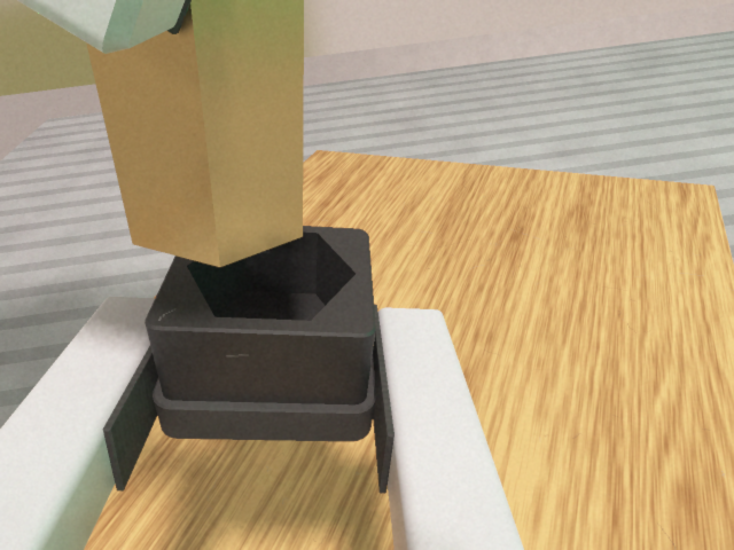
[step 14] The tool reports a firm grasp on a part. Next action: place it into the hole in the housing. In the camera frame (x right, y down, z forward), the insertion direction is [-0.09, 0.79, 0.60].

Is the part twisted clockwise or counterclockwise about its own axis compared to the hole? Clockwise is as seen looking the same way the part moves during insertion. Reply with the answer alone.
clockwise
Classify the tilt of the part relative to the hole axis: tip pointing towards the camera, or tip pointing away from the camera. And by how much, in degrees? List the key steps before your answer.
Tip at (221, 217)
20 mm back along its center line: (207, 81)
If it were straight, that would be at (207, 82)
The difference has a component of 1.4 px away from the camera
At about 2.38 px/mm, that's 1.4 / 2.38 = 0.6 mm
Its tail end leans asin(0.6 / 20) = 2° that way, so its tip points towards the camera
Final answer: 2° towards
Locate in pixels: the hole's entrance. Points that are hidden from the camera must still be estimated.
(272, 269)
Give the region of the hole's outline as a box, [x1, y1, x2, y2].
[189, 229, 351, 320]
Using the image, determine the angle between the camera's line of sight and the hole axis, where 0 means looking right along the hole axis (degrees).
53
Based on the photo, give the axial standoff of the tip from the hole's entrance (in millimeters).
9.5
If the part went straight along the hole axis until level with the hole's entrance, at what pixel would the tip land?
(226, 267)
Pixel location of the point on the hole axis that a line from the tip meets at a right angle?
(270, 220)
